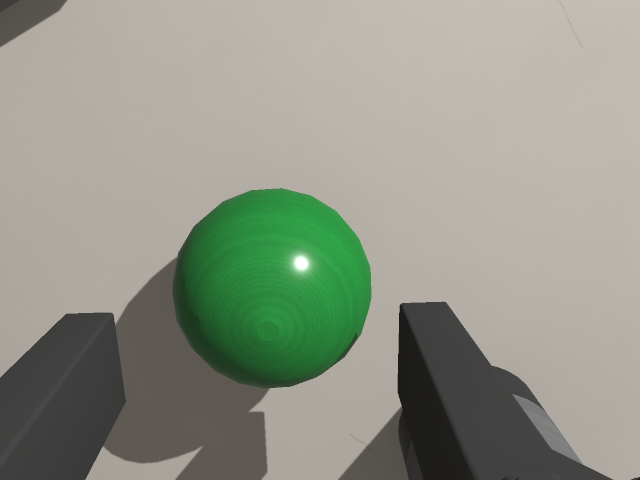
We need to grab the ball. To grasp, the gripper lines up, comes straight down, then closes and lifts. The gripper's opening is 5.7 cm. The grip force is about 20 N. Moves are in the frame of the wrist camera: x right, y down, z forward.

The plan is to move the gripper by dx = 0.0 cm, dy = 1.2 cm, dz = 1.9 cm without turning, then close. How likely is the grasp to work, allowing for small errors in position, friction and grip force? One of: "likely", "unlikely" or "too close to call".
too close to call
